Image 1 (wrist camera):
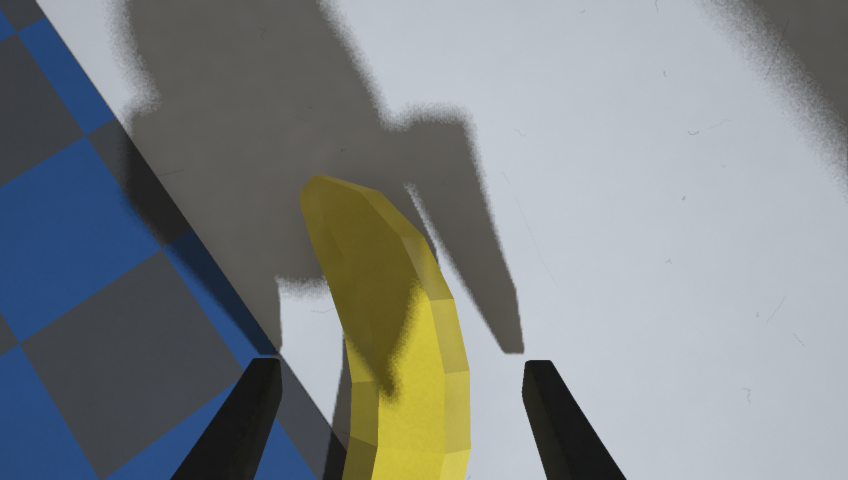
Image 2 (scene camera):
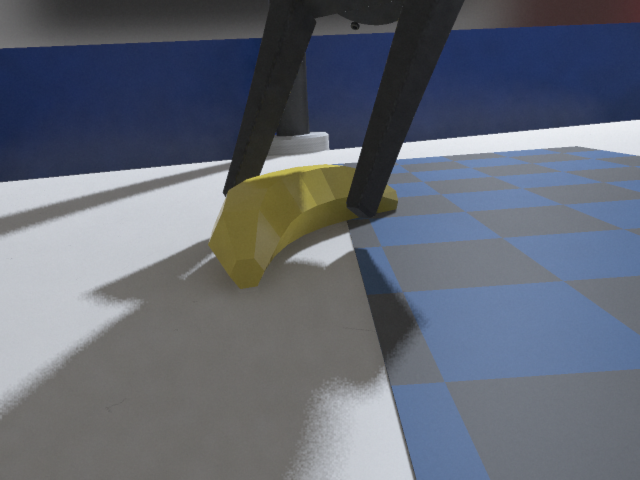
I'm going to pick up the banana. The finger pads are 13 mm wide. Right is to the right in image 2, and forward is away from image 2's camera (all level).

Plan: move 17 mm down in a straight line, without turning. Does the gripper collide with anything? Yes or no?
Yes
